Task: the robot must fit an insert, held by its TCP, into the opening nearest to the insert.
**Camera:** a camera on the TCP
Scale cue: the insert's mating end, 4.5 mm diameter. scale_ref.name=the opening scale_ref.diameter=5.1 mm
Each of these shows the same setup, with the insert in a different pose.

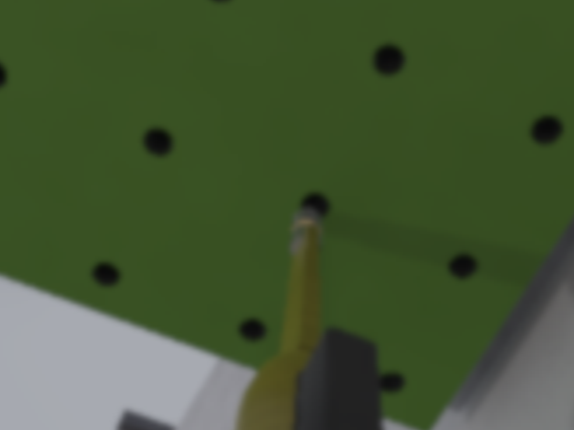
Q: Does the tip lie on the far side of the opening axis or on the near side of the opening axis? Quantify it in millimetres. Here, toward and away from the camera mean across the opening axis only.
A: 2.3 mm to the far side
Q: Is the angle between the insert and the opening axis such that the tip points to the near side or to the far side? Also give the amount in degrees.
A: 4 deg to the far side
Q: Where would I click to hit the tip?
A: (306, 220)
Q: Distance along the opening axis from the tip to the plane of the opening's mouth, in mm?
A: 0.8 mm

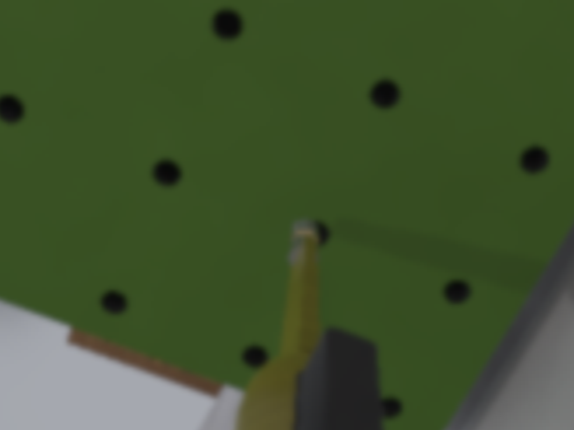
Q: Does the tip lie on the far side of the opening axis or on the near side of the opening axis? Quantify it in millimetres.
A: 2.9 mm to the near side
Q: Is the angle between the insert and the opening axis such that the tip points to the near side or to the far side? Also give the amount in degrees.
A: 2 deg to the far side
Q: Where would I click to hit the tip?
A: (305, 231)
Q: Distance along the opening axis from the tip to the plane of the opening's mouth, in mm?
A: 5.2 mm

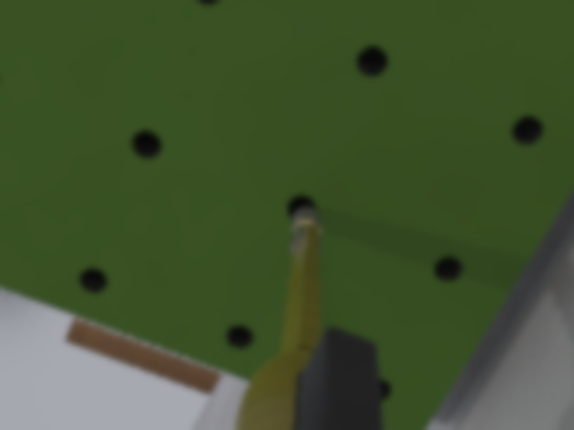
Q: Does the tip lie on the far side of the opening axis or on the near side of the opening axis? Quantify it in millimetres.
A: 1.1 mm to the far side
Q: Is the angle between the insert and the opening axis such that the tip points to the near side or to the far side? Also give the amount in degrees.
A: 0 deg
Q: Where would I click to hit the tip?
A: (306, 220)
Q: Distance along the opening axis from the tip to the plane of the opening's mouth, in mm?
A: 2.0 mm

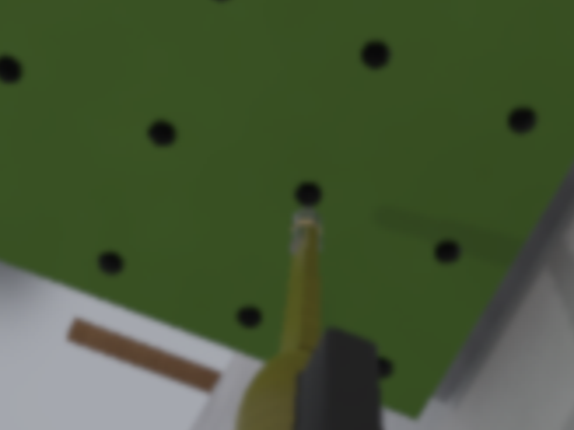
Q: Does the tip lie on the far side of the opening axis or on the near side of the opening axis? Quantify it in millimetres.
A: 0.0 mm
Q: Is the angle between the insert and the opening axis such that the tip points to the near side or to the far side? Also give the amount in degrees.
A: 0 deg
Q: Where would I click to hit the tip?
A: (306, 220)
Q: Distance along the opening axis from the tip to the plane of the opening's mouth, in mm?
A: 10.9 mm

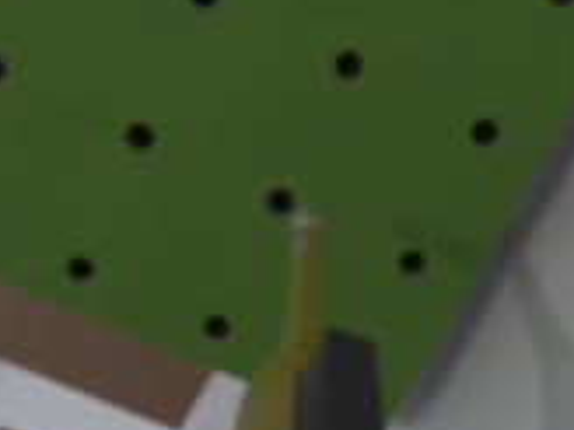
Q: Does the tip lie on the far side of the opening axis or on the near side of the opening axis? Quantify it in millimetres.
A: 0.9 mm to the near side
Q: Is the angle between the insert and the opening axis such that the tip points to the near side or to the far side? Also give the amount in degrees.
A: 7 deg to the near side
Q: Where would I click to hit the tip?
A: (306, 220)
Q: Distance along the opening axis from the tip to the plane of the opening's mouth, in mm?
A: 15.1 mm

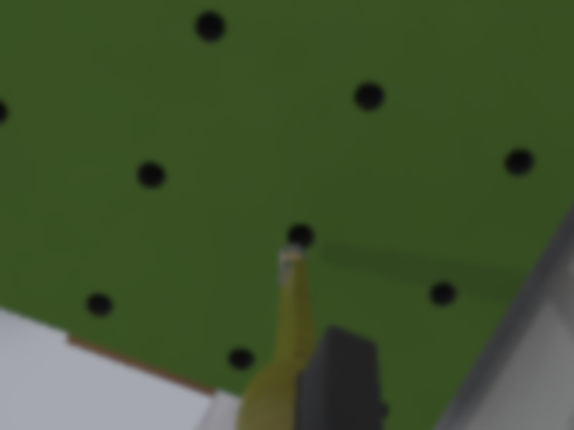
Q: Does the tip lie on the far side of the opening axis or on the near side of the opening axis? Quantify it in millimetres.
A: 1.3 mm to the far side
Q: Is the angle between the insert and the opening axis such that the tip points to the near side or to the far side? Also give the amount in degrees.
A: 7 deg to the far side
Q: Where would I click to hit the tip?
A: (292, 256)
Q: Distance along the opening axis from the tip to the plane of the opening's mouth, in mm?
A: 5.1 mm

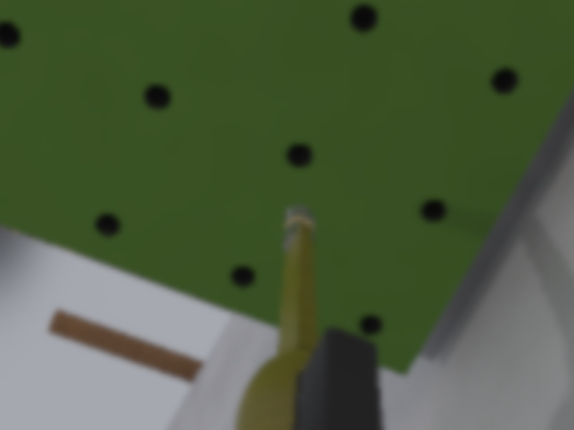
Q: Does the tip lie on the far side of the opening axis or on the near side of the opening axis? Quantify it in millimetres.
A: 3.6 mm to the far side
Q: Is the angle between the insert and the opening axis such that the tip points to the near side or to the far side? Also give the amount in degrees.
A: 0 deg
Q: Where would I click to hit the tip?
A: (299, 216)
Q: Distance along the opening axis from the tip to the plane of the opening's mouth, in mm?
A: 18.9 mm

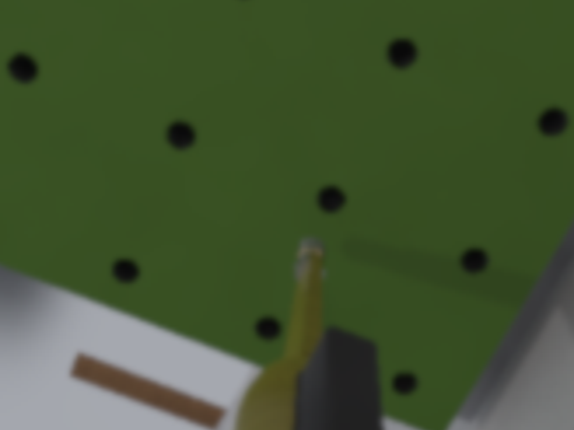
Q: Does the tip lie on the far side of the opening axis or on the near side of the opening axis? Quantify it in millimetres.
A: 7.0 mm to the far side
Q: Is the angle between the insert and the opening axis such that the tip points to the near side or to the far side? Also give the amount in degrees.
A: 3 deg to the far side
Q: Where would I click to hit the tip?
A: (311, 249)
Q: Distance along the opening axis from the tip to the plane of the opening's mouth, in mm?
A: 5.6 mm
